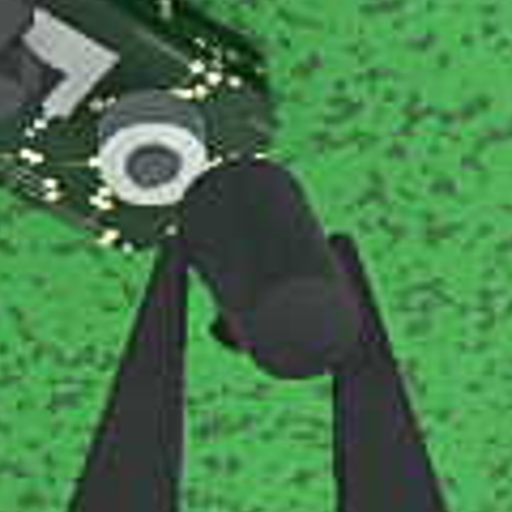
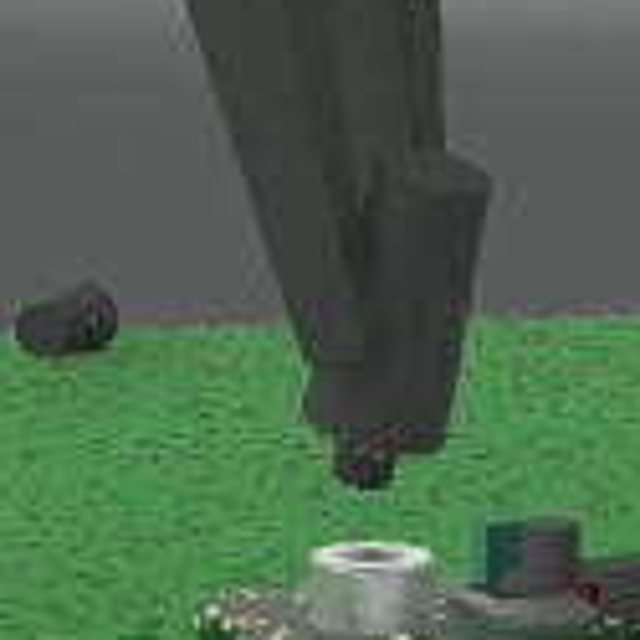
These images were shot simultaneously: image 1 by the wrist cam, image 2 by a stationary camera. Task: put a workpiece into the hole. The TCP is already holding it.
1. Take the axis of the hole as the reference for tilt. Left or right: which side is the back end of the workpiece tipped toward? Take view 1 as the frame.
Right
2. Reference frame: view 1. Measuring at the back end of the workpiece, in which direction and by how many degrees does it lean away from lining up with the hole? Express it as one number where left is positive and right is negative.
-8.1°
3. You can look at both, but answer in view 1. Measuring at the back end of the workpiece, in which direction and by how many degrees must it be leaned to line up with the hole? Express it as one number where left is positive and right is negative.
+8.1°
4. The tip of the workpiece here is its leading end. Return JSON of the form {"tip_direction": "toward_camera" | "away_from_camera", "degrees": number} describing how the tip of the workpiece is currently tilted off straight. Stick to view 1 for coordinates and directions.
{"tip_direction": "away_from_camera", "degrees": 17.8}
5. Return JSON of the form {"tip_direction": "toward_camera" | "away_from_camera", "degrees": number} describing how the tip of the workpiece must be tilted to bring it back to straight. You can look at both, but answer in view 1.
{"tip_direction": "toward_camera", "degrees": 17.8}
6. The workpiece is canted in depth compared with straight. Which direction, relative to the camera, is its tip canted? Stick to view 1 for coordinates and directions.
Away from the camera
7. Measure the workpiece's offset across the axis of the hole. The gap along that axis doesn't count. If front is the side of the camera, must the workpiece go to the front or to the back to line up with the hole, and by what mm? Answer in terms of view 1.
To the back, 2.3 mm.
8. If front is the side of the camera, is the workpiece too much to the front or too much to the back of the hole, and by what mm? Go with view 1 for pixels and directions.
Too much to the front, 2.3 mm.
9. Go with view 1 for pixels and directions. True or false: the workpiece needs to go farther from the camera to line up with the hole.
True
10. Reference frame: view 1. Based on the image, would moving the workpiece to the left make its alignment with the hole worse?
No
